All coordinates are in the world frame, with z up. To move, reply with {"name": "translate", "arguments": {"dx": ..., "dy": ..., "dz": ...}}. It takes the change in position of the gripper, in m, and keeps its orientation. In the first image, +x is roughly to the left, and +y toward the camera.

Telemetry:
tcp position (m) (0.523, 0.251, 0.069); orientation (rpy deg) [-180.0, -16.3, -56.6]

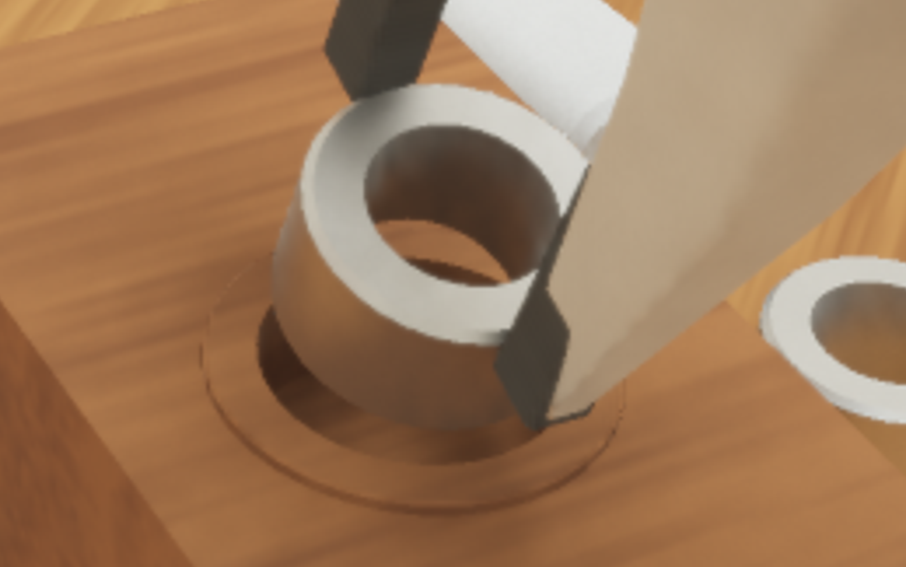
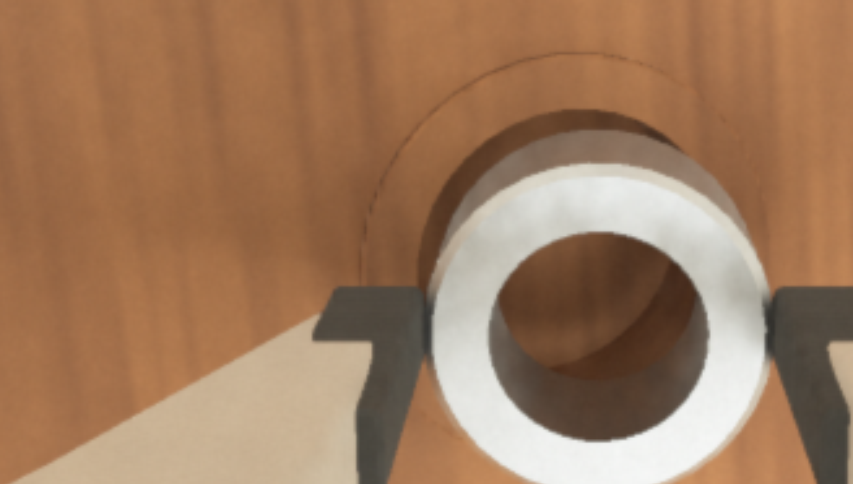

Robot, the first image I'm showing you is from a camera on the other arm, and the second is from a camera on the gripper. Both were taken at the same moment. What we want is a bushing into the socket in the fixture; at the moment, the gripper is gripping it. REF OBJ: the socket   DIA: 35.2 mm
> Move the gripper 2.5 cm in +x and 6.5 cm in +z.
{"name": "translate", "arguments": {"dx": 0.025, "dy": 0.000, "dz": 0.065}}
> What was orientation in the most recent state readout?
[-180.0, -16.3, -56.6]
